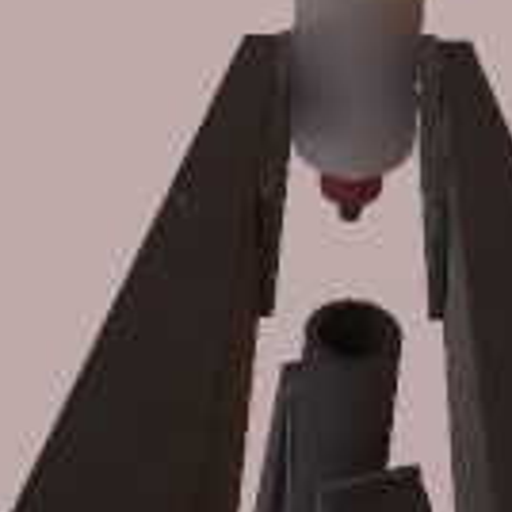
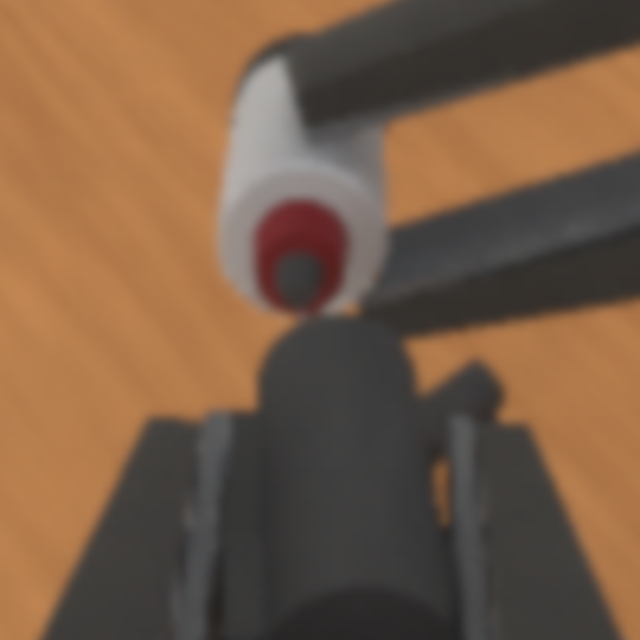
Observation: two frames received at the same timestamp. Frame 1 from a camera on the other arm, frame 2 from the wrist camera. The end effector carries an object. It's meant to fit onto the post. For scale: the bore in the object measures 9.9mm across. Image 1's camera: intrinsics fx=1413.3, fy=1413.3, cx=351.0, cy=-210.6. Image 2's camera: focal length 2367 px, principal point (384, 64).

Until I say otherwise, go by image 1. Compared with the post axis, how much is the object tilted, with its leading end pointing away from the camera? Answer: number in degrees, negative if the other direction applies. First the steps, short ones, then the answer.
Leading end at (353, 331)
20 mm back along its center line: (342, 443)
If it were straight, that would be at (348, 437)
The difference has a component of 6.9 px nearer to the camera
At about 5.88 px/mm, that's 6.9 / 5.88 = 1.2 mm
Its rear end leans asin(1.2 / 20) = 3° that way, so its leading end points further from the camera
Final answer: 3

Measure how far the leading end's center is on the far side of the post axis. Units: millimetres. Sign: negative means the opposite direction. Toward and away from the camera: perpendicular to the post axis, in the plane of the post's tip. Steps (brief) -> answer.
Image 1: leading end at (353, 331), post at (349, 215)
Image 2: leading end at (336, 387), post at (298, 297)
Let g be the gap along the axis, d the offset away from image 1's camera, and s the offset to the right in image 1
s ≈ 1.2 mm
In image 1 it looks 15.2 mm out along the axis: 0.75 g - 0.66 d = 15.2
In image 2 it looks 3.6 mm across the axis (right is positive): -0.94 d + 0.34 s = 3.6
Solving: g = 17.3 mm, d = -3.4 mm
Final answer: -3.4

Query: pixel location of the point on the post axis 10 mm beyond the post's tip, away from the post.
(347, 272)

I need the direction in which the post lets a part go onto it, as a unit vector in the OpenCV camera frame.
[0.03, -0.91, -0.42]

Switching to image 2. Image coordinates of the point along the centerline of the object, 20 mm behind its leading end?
(346, 495)

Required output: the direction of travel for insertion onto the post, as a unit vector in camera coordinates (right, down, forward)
[-0.01, -0.32, 0.95]

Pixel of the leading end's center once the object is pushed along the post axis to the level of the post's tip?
(338, 300)

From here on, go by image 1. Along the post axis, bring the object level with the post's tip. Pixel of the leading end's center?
(358, 233)
